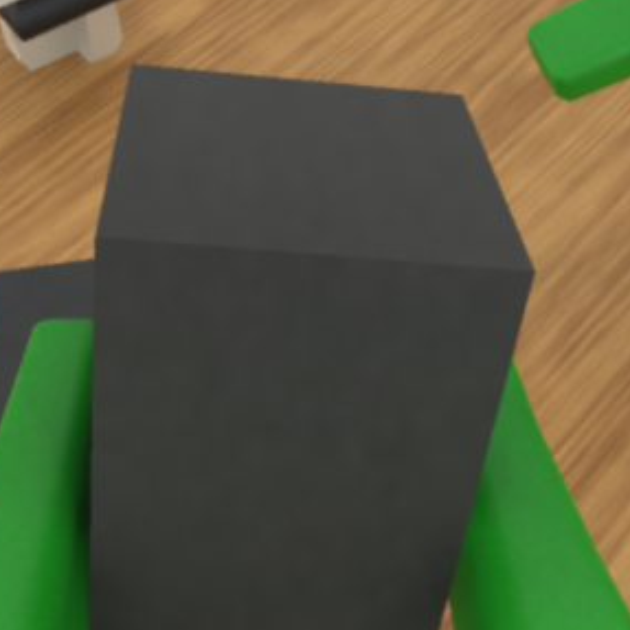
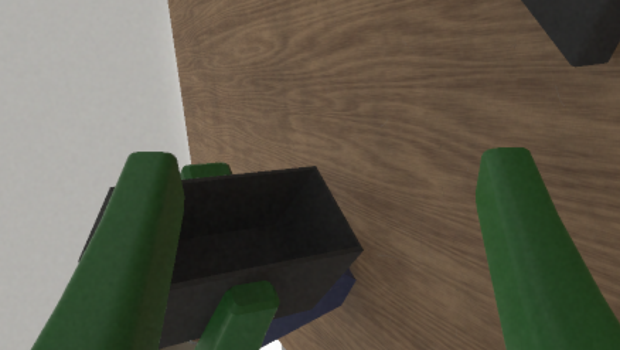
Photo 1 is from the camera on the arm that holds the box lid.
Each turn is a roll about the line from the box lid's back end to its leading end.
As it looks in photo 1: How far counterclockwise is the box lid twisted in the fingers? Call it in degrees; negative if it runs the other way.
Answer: -6.3
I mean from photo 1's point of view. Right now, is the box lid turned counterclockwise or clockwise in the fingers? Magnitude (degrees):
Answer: clockwise, 6.3 deg
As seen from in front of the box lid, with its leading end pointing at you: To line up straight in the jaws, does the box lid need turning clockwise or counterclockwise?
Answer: clockwise
